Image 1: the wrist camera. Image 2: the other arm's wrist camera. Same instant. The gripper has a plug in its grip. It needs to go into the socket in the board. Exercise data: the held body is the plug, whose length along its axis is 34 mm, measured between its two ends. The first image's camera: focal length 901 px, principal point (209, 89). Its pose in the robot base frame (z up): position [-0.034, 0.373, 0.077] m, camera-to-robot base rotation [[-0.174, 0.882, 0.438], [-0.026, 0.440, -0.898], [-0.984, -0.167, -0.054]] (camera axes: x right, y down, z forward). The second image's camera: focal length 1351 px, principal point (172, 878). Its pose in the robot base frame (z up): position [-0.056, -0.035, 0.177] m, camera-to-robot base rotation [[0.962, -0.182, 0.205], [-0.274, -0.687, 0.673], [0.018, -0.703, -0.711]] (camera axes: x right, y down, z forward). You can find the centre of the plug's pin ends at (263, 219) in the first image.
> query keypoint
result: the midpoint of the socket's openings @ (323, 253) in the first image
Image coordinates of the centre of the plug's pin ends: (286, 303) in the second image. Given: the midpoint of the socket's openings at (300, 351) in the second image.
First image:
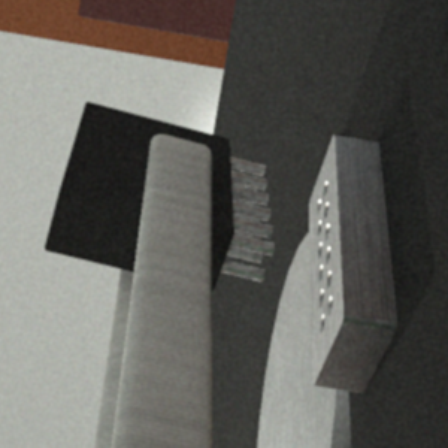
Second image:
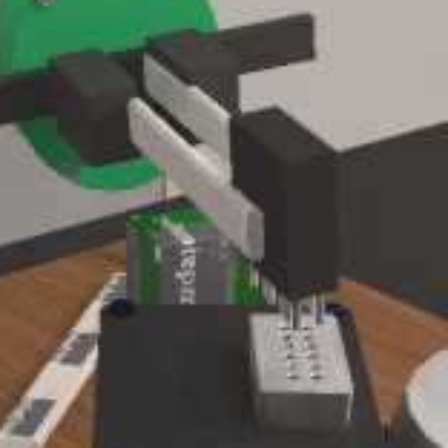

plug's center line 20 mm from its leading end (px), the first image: (150, 190)
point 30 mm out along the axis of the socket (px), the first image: (152, 225)
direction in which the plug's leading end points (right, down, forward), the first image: [0.96, 0.26, 0.11]
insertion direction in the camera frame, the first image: [0.98, 0.17, 0.05]
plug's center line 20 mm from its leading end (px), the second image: (283, 207)
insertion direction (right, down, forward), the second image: [-0.02, 0.70, 0.71]
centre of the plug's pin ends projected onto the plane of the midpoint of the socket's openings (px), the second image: (282, 354)
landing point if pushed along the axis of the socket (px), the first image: (329, 230)

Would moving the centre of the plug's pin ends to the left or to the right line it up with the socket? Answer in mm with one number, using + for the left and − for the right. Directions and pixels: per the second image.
-3.9

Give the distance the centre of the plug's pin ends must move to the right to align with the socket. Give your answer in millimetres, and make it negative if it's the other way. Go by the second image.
3.9

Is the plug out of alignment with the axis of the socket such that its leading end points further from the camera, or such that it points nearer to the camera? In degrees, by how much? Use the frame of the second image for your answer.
1.6° further

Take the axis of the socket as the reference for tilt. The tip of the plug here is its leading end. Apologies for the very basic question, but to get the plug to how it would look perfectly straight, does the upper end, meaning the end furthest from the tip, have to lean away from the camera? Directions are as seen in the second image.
Yes

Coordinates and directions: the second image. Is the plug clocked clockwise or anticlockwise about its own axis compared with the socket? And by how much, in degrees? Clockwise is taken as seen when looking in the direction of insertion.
17.6° anticlockwise

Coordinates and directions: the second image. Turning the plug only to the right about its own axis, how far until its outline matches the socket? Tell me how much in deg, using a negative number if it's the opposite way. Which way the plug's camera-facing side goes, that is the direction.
-17.6

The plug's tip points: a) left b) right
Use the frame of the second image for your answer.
b

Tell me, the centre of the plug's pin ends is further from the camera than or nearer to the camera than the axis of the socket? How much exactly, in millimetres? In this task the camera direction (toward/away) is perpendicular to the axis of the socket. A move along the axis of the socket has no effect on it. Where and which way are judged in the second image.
2.2 mm nearer

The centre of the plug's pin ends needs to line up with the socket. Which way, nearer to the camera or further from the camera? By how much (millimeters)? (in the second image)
2.2 mm further

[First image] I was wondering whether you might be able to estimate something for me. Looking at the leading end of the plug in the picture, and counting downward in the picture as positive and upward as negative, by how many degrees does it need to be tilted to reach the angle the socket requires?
-4.8°

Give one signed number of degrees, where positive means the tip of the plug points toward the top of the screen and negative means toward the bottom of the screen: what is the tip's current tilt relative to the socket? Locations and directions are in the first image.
-4.8
